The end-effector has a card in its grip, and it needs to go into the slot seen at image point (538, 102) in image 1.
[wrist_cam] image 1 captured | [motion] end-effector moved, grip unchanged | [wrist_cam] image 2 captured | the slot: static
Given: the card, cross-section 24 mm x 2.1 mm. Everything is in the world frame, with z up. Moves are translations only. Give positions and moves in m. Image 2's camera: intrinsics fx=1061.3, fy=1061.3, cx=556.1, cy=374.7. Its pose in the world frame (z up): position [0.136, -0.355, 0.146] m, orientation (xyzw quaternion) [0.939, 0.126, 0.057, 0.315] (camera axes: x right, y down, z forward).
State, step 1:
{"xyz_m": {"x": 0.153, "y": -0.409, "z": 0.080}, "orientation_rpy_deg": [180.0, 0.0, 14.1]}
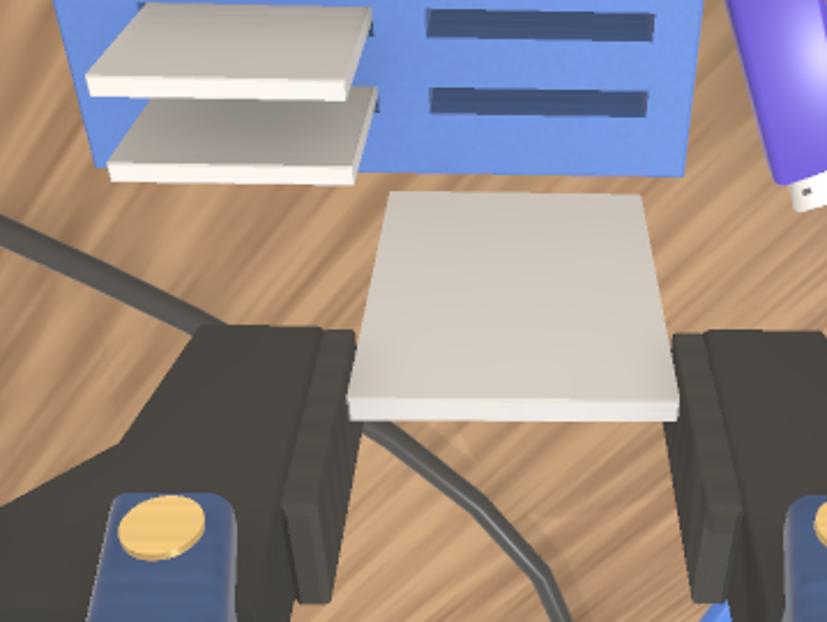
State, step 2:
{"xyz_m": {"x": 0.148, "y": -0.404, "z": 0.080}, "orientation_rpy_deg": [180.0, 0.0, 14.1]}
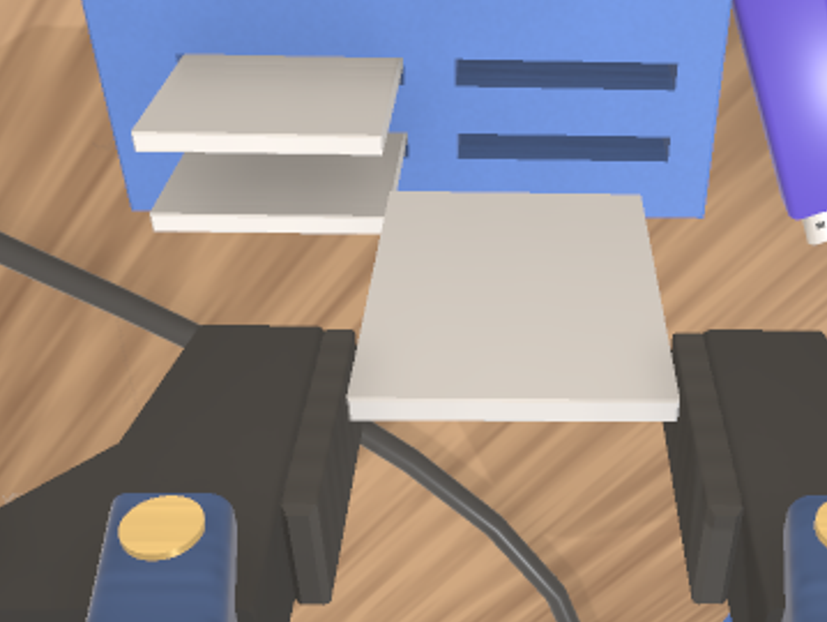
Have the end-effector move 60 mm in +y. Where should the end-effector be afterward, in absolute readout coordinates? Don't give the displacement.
{"x": 0.148, "y": -0.344, "z": 0.080}
